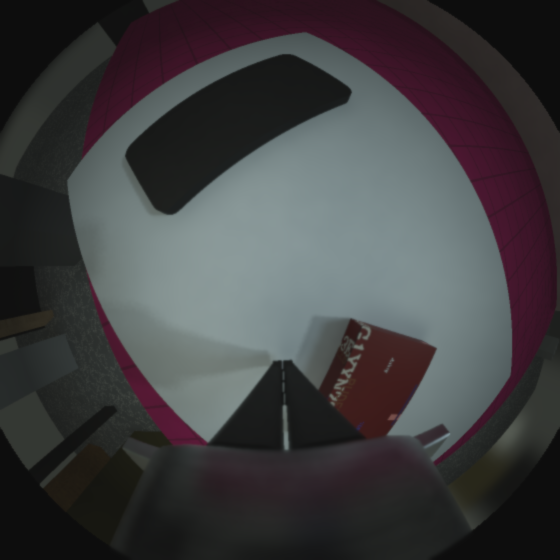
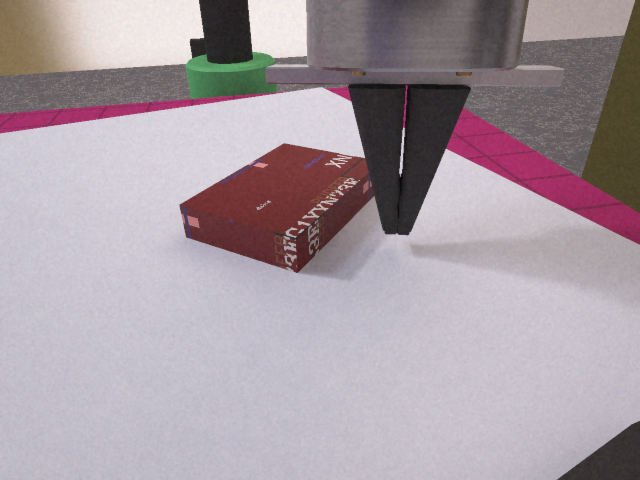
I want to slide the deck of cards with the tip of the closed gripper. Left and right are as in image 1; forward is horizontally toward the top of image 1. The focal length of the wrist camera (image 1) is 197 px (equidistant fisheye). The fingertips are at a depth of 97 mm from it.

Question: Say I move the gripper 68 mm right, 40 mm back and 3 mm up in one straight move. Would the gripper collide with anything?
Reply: Yes.

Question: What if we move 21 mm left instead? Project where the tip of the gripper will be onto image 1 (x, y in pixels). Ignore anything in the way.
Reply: (244, 366)

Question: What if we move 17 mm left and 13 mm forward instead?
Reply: (248, 344)

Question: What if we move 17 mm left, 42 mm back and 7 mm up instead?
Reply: (254, 430)

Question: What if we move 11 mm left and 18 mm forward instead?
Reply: (260, 336)
